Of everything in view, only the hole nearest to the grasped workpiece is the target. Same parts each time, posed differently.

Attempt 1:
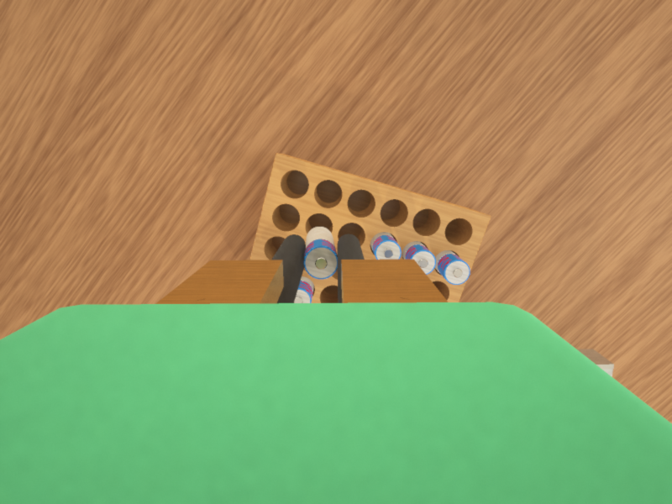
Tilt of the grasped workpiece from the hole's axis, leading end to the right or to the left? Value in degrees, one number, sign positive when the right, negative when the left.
-3
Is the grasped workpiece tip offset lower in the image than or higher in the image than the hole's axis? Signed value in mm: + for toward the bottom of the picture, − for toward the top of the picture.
3.4
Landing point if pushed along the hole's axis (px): (321, 232)

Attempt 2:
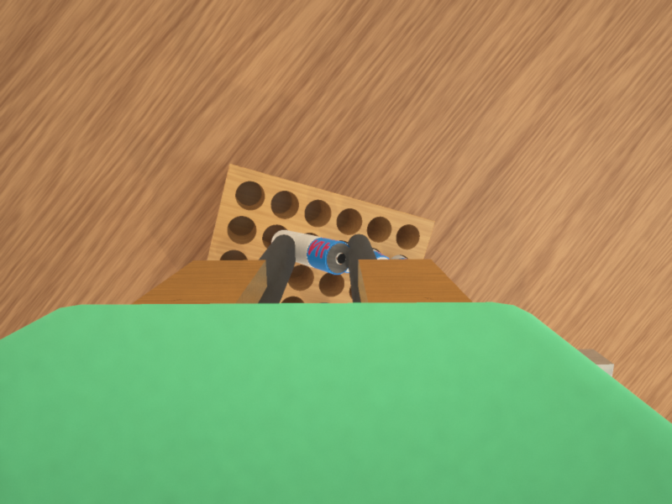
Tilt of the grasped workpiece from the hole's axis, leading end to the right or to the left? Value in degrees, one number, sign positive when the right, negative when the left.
-22
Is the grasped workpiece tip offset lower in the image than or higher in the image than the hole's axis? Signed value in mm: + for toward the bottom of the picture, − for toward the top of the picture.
-1.0
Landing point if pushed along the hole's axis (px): (278, 236)

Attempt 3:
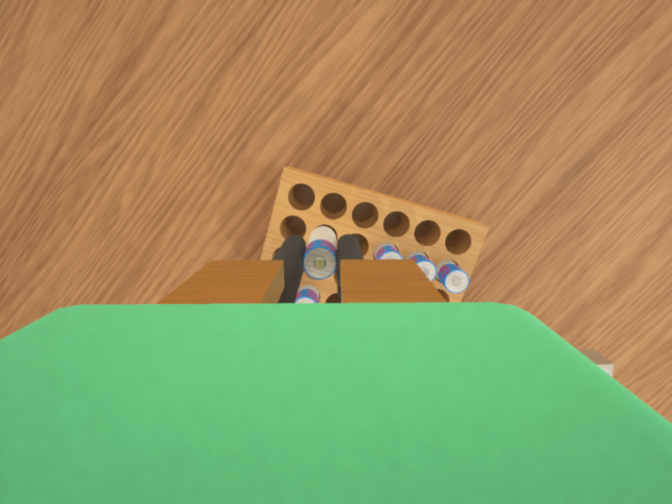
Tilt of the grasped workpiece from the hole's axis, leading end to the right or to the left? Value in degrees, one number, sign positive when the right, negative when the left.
0
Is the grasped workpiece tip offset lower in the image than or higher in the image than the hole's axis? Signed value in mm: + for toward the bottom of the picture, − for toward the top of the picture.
-4.6
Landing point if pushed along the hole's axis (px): (324, 230)
